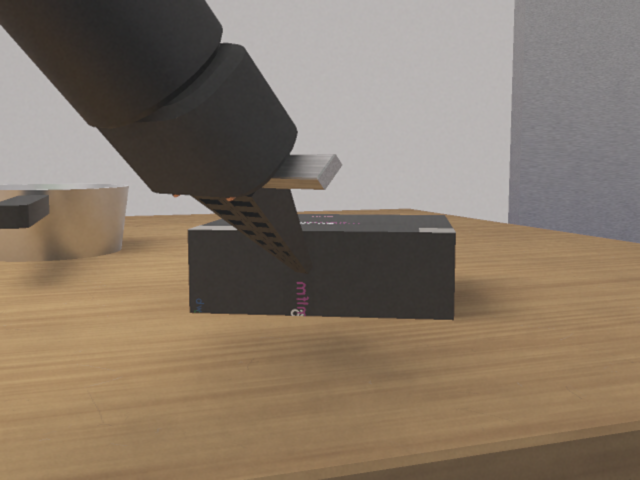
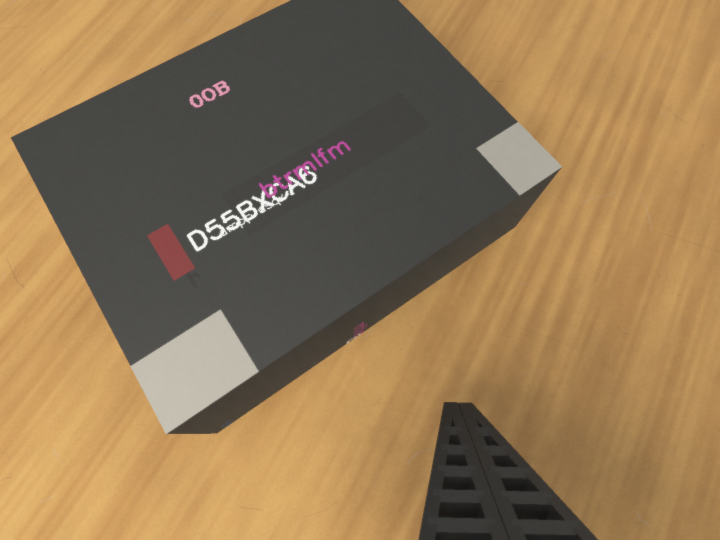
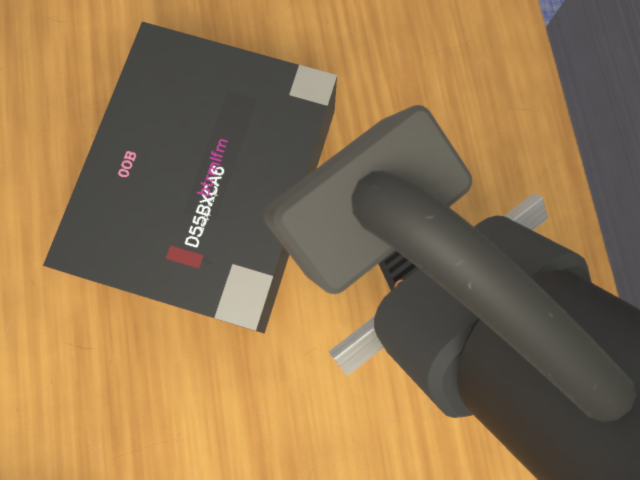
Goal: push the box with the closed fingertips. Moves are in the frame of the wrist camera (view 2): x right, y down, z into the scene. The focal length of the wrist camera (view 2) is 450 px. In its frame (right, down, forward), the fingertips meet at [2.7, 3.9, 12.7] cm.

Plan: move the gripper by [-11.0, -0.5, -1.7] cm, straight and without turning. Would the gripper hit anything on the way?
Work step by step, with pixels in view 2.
Path of the gripper's tip: [457, 408] to [23, 409]
Height above the table: 3.0 cm to 4.6 cm
After 6.2 cm, a finger hits the box at [214, 403].
Answer: Yes.

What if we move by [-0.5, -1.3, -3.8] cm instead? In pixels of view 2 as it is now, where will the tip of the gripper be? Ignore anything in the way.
[474, 401]
